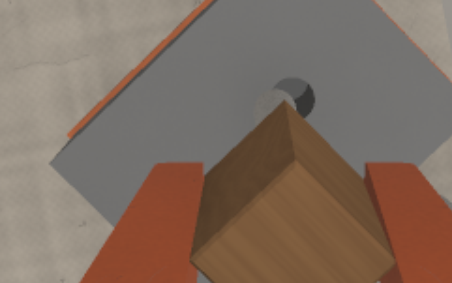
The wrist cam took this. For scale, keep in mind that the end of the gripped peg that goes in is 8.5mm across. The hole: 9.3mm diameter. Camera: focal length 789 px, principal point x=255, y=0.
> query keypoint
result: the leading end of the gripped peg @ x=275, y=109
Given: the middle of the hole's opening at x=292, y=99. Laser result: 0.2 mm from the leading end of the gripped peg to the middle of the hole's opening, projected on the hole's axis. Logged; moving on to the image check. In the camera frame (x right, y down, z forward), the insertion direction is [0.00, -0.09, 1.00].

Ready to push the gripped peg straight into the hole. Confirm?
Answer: Not yet. Move the gripped peg 3.5 mm right and 2.0 mm up in the image. Then guide it straight in.
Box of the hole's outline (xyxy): [269, 77, 314, 121]
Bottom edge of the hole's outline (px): x=292, y=121
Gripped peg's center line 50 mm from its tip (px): x=285, y=198
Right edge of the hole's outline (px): x=314, y=99
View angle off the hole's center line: 12.8°
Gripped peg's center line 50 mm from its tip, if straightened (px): x=284, y=191
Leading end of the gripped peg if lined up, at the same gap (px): x=292, y=99
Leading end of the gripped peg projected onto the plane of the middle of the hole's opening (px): x=275, y=109
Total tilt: 1.2°
